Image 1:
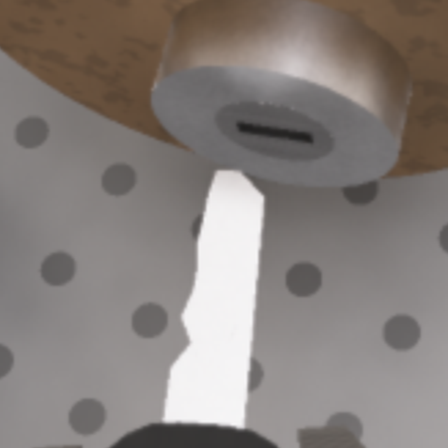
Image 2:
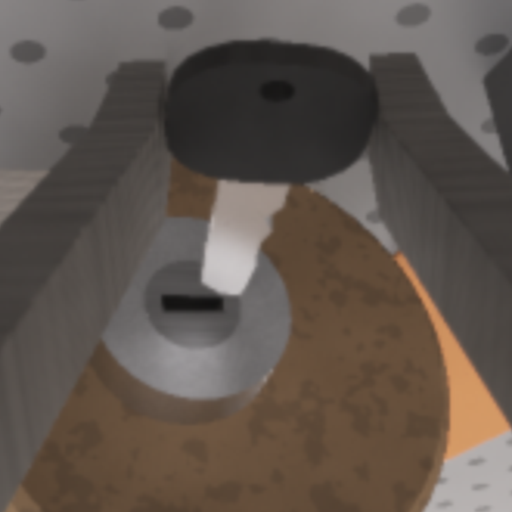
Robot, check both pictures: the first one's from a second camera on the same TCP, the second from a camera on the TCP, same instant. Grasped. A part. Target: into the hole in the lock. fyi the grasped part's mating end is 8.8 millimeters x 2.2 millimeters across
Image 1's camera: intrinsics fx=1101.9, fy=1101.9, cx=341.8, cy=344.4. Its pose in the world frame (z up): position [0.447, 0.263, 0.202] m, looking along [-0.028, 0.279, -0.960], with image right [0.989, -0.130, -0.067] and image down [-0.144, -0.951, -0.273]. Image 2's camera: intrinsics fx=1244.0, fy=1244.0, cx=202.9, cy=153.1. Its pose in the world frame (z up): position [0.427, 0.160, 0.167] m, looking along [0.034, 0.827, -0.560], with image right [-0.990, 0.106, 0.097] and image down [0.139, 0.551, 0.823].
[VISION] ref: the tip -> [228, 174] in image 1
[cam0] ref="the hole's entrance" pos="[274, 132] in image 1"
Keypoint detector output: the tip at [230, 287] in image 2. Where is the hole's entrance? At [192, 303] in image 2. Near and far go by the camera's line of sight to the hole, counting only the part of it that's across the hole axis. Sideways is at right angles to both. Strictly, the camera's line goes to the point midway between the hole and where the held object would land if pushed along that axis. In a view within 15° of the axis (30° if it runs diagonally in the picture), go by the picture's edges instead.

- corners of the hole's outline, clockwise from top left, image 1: [235, 121], [311, 133], [313, 143], [238, 131]
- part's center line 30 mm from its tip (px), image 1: [204, 420]
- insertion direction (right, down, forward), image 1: [0.20, -0.95, 0.26]
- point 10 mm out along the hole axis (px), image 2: [207, 270]
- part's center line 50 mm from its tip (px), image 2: [277, 78]
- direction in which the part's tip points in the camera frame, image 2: [-0.09, 0.56, 0.83]
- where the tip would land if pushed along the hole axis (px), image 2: [219, 309]
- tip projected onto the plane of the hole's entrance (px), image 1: [241, 124]

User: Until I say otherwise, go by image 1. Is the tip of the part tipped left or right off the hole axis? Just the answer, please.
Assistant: left

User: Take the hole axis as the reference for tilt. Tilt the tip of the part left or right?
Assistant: Right

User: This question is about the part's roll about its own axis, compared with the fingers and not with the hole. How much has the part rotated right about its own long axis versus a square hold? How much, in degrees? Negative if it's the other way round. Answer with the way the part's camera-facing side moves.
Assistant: 1

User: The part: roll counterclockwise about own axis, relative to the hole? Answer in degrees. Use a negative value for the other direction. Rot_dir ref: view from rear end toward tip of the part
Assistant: -7

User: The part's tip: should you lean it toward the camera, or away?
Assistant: toward

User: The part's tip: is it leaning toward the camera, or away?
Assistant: away

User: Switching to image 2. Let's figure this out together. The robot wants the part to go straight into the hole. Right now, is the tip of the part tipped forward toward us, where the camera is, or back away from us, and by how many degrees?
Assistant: Back away from us, 5 degrees.

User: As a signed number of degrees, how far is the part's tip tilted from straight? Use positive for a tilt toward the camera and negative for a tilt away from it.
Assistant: -5°
